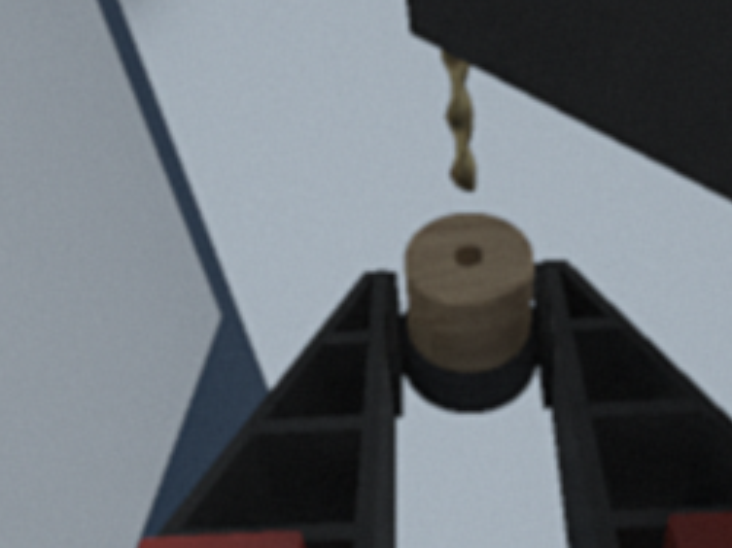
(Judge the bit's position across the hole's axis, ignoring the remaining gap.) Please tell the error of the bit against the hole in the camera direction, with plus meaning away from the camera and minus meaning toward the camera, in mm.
-1.9 mm
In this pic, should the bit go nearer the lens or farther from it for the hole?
Farther
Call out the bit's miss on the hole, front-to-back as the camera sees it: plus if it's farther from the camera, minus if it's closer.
-1.9 mm
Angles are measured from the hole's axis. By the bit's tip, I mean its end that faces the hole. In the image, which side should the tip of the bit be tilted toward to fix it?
Left
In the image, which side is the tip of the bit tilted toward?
Right
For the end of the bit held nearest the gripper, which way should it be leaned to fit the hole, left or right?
right
